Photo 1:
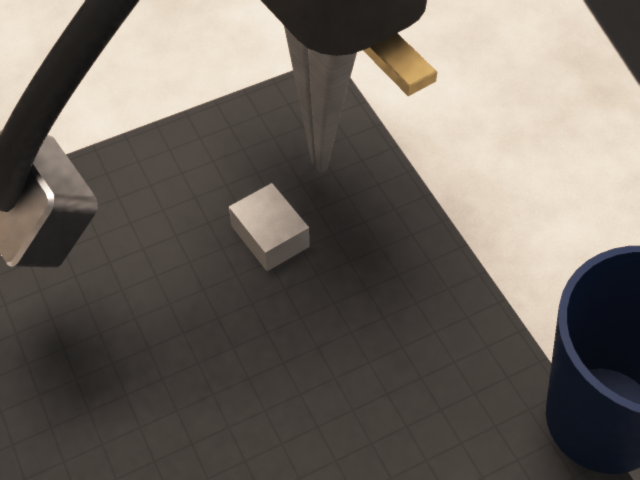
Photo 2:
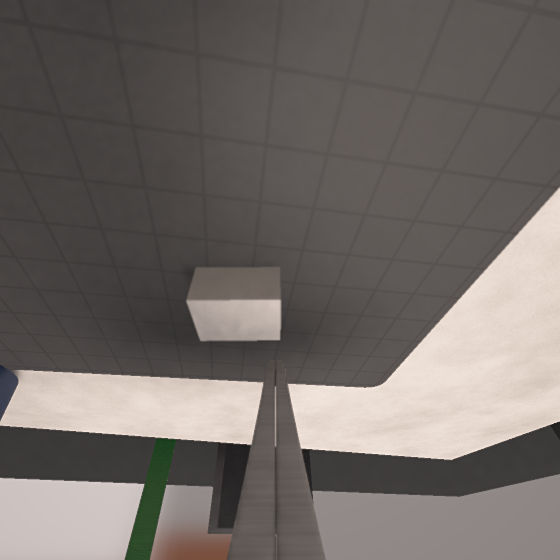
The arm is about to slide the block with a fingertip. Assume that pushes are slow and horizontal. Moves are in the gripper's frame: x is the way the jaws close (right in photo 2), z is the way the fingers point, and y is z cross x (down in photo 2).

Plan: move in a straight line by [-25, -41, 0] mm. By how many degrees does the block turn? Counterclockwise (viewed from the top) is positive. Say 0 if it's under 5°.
-38

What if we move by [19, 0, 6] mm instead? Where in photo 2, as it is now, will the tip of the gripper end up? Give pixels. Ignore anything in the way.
[313, 349]
